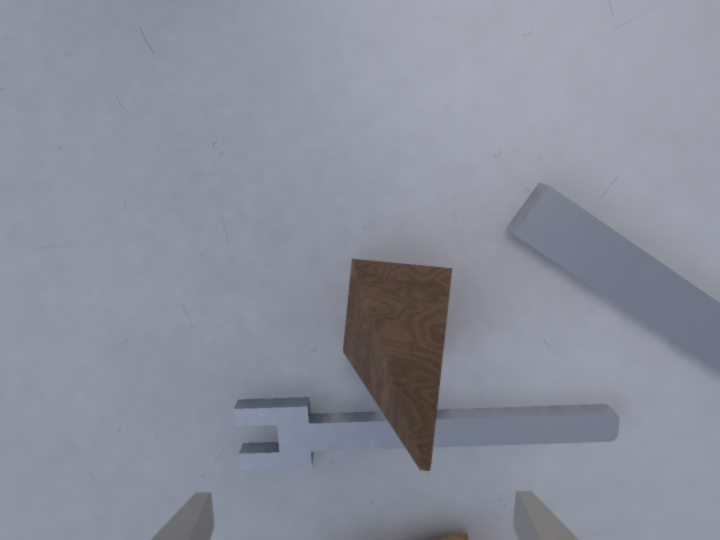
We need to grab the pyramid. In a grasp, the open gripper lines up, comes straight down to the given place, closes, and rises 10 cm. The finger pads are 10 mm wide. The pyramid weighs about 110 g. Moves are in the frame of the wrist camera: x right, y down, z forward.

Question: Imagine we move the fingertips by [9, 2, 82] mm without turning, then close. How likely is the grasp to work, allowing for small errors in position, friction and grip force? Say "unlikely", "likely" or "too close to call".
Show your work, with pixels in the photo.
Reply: Open fingertips: [300, 412] and [473, 411]
Their height above the table: 128 mm
Way in: clear.
The fingers overlap it by 16 mm from their tips.
Width at the pads: 13 mm
Once gripped, the pads press on it about 10° from head-on.
Weight: about 110 g
Center of mass: [401, 336], 4 mm horizontally from the middle of where it's gripped
The pads can hold that.
Answer: likely
